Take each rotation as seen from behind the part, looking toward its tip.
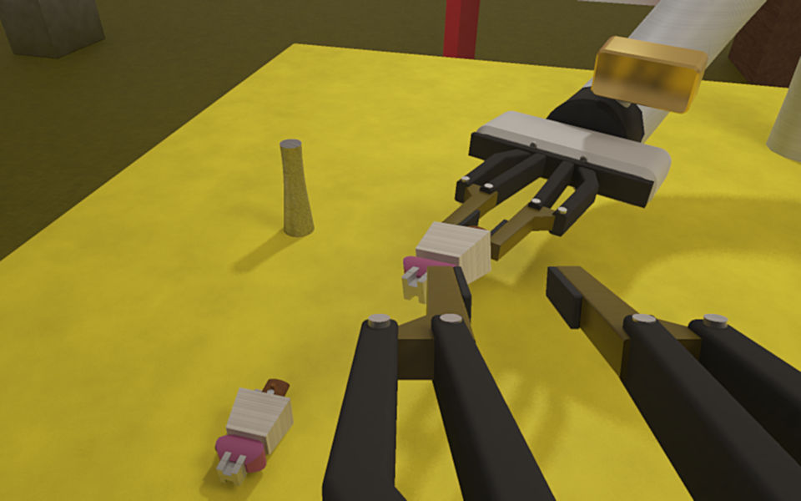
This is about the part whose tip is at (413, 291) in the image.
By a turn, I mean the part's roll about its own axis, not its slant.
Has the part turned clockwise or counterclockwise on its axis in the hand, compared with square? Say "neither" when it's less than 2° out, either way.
Clockwise
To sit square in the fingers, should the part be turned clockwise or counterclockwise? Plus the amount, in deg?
Counterclockwise, 10°
